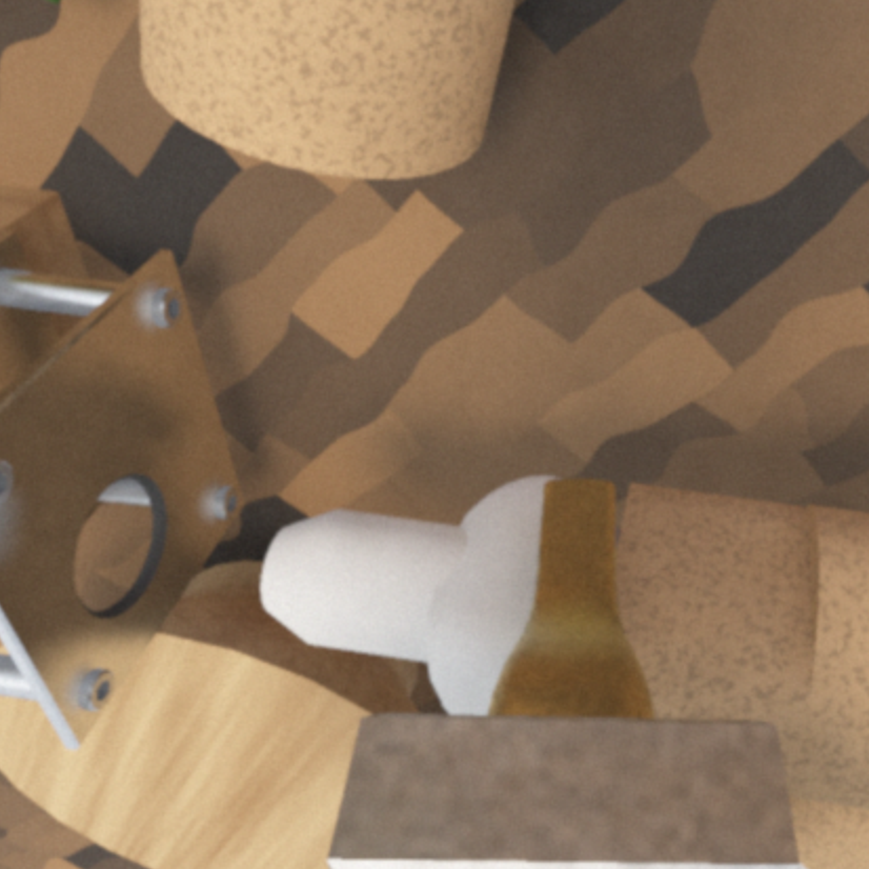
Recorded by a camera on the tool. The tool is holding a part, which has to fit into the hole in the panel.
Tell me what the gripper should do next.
It's lined up and straight, so guide it straight in.

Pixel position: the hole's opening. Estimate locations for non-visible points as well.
(124, 545)

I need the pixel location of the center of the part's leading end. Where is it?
(282, 569)

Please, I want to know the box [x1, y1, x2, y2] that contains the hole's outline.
[78, 479, 163, 612]

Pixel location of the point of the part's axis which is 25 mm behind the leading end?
(470, 596)

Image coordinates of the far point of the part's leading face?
(299, 571)

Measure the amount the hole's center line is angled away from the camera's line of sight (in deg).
58.6

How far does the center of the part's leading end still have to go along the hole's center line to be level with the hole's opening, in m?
0.0217 m

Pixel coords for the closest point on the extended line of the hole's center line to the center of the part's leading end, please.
(282, 569)

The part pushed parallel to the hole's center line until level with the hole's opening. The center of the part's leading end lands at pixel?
(124, 545)
